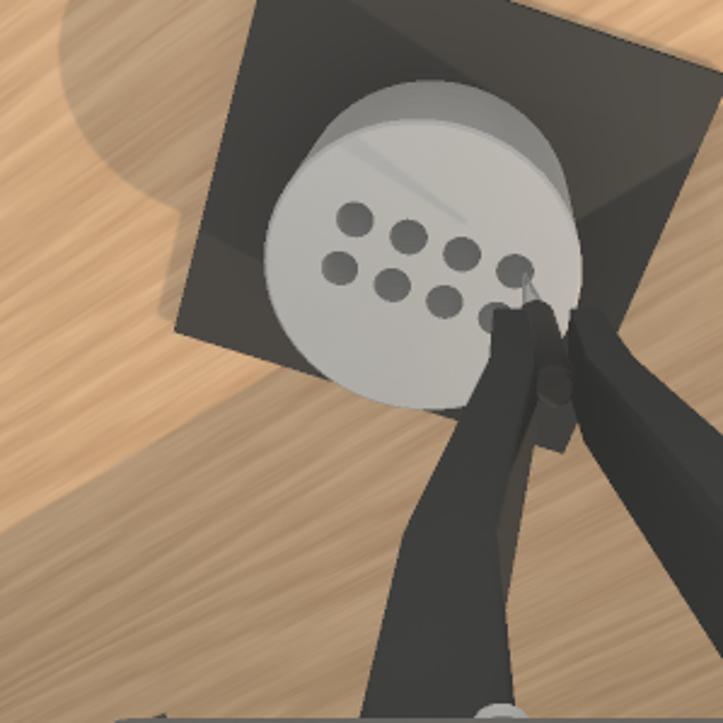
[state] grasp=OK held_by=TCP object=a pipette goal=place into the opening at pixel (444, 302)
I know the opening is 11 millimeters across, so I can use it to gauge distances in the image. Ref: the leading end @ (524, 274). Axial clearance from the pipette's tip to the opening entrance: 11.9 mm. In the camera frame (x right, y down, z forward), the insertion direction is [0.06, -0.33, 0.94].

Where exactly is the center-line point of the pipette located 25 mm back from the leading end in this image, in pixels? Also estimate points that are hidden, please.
(533, 307)
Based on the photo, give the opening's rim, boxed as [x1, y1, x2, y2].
[426, 285, 463, 318]
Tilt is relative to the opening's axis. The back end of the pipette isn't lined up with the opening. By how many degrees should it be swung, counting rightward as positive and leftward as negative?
-3°
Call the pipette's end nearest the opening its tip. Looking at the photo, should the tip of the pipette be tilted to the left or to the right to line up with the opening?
To the right.
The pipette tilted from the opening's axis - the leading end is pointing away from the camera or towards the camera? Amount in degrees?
6° away
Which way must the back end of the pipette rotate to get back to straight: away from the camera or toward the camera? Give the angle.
Away from the camera, 6°
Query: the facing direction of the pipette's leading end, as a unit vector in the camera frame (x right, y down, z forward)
[0.00, -0.22, 0.97]
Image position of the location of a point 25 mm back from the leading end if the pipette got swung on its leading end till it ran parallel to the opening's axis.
(527, 317)
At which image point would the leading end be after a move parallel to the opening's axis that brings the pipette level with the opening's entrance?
(523, 256)
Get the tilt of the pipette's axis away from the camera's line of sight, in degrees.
20
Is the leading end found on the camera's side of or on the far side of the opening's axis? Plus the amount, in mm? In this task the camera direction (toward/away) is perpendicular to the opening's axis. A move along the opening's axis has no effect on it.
15 mm to the camera's side
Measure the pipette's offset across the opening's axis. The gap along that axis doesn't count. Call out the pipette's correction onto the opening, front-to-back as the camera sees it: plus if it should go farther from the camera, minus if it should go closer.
+15 mm
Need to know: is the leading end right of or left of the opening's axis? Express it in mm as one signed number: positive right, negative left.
22
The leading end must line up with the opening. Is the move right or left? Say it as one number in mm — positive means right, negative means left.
-22
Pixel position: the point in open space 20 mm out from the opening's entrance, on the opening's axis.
(440, 335)
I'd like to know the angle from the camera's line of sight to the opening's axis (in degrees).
27
